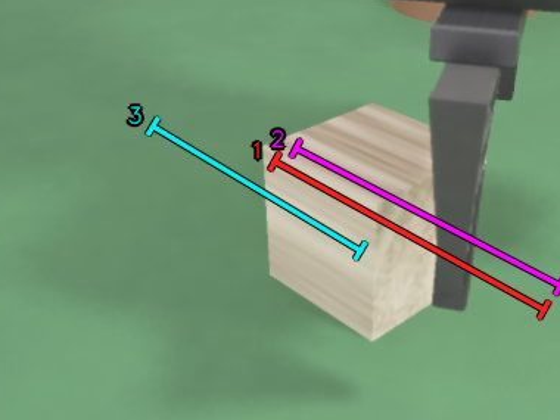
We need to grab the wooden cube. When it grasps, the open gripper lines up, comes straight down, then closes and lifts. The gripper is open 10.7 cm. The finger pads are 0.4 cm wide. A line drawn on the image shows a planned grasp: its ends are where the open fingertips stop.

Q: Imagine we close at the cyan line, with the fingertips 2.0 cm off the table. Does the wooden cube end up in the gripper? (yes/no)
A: no
